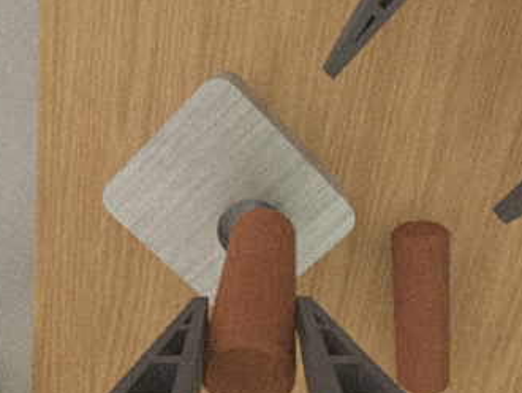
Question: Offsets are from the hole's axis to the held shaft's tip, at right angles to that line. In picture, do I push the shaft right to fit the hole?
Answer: No

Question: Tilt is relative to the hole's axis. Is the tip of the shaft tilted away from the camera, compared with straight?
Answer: No

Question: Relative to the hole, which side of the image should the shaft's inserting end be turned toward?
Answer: Left
